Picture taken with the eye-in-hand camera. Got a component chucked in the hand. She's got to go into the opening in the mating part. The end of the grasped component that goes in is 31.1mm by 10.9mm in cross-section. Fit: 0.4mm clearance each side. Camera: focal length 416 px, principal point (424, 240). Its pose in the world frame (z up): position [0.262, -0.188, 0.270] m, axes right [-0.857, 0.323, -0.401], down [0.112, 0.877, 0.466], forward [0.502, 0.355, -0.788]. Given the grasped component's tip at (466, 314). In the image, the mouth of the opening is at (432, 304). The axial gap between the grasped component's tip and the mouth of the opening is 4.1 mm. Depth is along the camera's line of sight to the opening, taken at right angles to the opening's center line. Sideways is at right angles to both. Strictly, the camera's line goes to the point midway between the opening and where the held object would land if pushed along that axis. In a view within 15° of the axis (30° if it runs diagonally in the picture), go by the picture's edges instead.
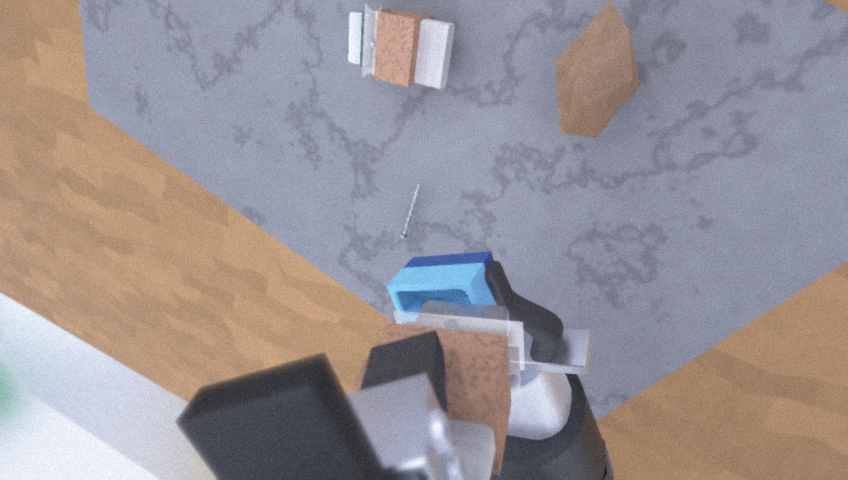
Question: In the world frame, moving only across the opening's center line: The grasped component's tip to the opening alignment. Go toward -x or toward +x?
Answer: +x

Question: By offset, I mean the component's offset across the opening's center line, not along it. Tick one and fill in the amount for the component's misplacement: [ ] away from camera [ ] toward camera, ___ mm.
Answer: Toward camera, 10.0 mm

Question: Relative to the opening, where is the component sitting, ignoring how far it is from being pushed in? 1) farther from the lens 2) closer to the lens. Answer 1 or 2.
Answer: 2

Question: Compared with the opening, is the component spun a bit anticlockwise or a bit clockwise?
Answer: clockwise

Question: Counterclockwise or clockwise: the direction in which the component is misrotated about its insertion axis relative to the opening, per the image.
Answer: clockwise

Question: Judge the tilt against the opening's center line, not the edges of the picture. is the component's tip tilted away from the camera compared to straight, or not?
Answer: yes

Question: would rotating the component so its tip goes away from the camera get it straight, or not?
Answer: no

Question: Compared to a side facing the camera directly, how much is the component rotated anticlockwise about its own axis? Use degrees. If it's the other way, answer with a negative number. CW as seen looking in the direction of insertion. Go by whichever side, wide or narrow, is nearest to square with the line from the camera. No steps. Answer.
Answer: 20

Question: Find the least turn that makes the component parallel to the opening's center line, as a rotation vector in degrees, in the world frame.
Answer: [2, 9, 0]

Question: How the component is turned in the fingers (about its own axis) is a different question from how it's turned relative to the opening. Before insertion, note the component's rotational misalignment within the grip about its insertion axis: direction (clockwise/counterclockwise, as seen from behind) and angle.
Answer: Clockwise, 12°

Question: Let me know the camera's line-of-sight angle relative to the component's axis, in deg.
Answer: 42°

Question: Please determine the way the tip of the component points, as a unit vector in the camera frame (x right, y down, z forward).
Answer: [0.30, -0.48, 0.82]

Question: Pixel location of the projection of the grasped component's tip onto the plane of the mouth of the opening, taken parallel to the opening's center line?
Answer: (470, 307)
